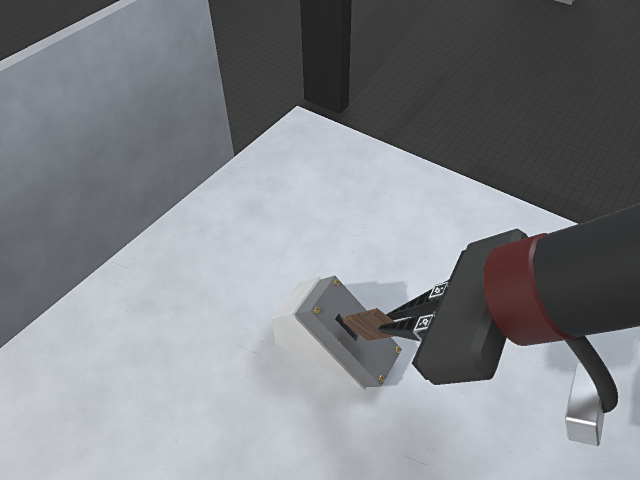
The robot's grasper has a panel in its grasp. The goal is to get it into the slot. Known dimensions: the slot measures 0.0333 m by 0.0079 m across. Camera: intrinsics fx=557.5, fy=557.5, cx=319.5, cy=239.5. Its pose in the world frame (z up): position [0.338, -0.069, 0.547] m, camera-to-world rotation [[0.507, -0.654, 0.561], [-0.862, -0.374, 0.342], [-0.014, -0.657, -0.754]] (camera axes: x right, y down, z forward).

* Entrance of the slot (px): (347, 327)
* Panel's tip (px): (357, 328)
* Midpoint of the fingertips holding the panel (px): (383, 323)
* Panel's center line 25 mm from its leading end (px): (369, 325)
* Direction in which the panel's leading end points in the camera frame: [-0.42, 0.24, 0.88]
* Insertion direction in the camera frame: [-0.57, 0.23, 0.79]
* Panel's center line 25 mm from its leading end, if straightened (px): (373, 325)
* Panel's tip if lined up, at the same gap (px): (355, 326)
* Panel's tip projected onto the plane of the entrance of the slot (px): (349, 329)

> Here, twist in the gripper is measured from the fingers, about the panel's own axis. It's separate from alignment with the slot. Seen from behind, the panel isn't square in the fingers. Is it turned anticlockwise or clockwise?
anticlockwise

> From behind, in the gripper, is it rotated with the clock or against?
against

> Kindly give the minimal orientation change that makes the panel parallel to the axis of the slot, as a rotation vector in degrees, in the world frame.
[7, 5, 5]

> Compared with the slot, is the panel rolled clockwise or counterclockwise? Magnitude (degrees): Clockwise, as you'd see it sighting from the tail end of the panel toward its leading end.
7° counterclockwise

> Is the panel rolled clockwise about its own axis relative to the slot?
No

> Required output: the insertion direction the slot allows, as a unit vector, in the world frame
[0.00, 0.68, -0.74]

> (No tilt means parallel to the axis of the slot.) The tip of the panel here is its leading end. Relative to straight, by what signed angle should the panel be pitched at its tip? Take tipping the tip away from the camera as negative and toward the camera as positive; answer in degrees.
+10°

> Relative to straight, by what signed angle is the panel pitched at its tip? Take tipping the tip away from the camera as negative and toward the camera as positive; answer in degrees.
-10°

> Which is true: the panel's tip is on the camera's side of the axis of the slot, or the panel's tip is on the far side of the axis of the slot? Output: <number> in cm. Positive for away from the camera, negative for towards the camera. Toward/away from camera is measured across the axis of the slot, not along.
0.16

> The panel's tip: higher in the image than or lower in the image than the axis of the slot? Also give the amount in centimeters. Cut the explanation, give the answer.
0.26 cm lower
